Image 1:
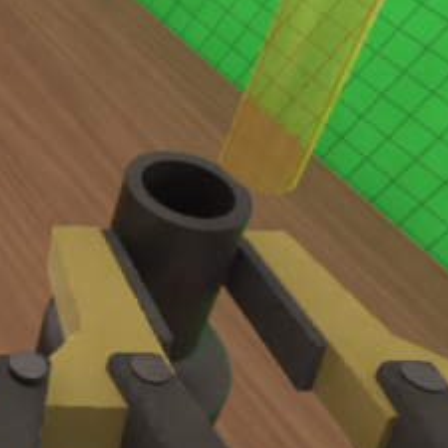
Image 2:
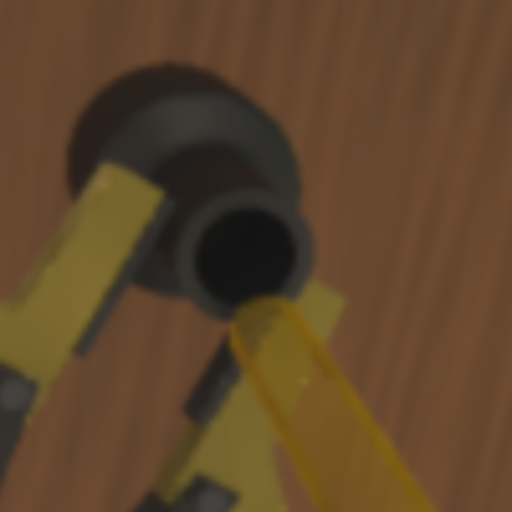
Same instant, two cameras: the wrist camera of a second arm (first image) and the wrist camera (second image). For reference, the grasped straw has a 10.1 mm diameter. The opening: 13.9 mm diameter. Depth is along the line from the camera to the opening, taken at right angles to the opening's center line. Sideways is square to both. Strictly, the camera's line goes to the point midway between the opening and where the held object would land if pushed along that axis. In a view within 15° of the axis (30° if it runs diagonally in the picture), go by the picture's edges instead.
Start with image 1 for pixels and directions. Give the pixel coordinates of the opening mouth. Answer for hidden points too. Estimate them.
[187, 187]

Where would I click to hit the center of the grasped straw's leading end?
[257, 169]

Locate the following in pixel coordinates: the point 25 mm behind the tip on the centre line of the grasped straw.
[320, 22]

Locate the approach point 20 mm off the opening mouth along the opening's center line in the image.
[223, 83]

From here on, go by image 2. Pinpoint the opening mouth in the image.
[245, 257]

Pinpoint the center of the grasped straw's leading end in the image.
[267, 332]

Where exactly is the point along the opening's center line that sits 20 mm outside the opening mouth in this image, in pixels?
[278, 296]

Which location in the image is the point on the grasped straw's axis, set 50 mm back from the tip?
[354, 477]

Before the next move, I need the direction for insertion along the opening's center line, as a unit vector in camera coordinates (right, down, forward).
[0.01, -0.35, 0.94]

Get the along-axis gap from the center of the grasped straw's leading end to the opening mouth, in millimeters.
9.1 mm

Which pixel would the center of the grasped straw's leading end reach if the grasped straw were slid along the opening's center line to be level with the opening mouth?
[253, 314]

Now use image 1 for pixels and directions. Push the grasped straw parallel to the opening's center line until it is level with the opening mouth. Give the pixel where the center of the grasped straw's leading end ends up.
[238, 215]

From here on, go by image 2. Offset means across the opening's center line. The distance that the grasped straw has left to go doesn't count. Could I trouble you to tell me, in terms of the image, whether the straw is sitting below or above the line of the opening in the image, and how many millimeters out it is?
Below, 7.9 mm

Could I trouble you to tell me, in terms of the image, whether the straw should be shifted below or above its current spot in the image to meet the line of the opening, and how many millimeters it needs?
Above, 7.9 mm

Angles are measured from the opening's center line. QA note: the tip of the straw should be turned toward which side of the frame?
Left

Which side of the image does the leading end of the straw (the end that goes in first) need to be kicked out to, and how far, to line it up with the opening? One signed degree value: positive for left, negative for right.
1.6°

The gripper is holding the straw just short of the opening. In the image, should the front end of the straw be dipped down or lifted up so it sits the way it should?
down

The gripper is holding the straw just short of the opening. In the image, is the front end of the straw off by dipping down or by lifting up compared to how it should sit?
up
